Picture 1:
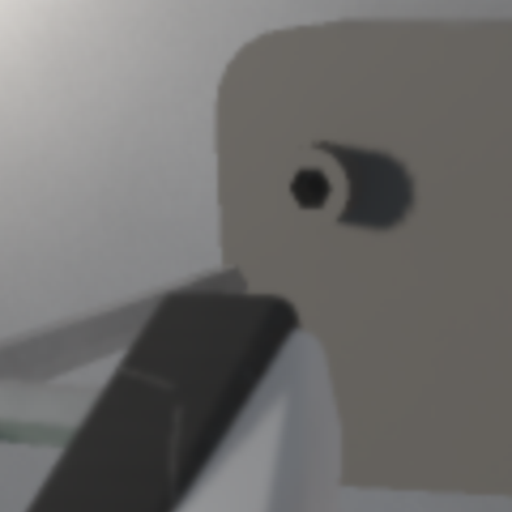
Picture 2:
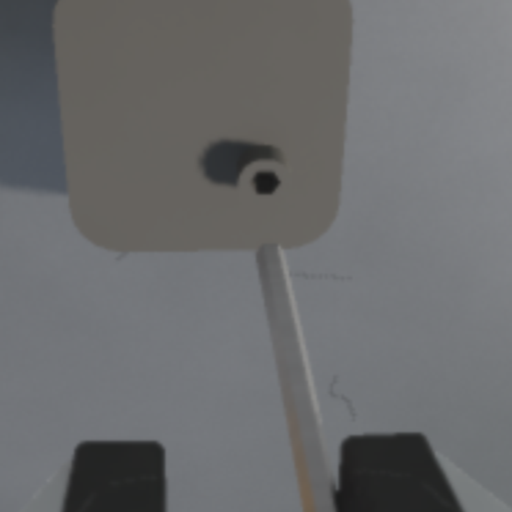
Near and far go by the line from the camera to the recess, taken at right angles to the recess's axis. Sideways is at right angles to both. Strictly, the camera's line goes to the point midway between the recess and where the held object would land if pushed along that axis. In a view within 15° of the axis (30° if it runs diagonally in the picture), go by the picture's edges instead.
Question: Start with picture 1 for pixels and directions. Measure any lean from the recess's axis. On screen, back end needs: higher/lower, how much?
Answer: Lower, 4°
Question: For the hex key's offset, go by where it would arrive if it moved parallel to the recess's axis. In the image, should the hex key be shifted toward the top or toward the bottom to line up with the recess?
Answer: Toward the top
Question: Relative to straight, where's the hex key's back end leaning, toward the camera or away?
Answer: It's leaning away from the camera.
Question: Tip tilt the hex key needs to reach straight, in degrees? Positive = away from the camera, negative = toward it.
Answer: +2°
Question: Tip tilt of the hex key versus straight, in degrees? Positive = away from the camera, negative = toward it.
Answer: -2°
